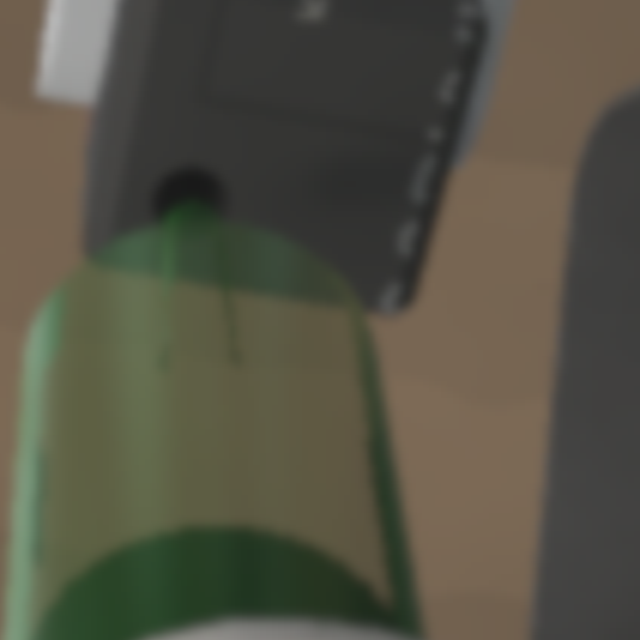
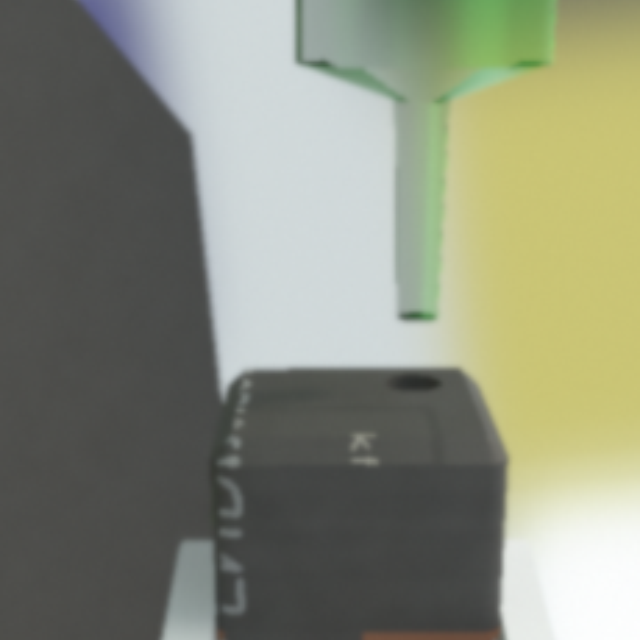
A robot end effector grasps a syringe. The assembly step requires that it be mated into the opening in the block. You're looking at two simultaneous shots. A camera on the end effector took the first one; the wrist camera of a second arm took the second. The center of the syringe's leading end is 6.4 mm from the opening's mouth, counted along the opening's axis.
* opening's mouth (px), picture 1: [190, 203]
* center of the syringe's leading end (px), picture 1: [193, 228]
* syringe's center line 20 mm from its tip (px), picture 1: [200, 373]
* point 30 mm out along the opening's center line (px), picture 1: [201, 418]
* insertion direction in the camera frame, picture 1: [0.01, -0.53, 0.85]
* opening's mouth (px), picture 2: [412, 382]
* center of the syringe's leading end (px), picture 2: [417, 316]
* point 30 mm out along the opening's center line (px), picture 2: [420, 35]
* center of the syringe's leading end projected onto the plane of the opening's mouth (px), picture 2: [415, 386]
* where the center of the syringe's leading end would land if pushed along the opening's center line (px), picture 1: [191, 188]
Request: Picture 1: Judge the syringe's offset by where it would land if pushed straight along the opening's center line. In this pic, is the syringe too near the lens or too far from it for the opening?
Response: Too near
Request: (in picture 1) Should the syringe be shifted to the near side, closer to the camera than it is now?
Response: No
